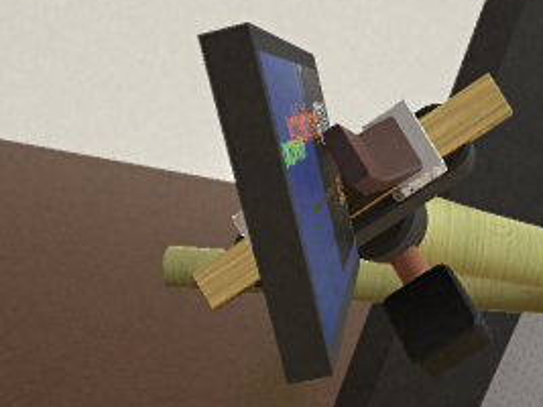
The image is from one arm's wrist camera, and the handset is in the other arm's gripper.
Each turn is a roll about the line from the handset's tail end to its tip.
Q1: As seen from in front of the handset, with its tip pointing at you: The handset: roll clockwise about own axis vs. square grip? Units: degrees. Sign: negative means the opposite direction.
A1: 21
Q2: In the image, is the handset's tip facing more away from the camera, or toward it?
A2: Toward
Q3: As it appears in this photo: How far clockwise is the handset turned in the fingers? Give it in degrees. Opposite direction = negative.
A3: 21
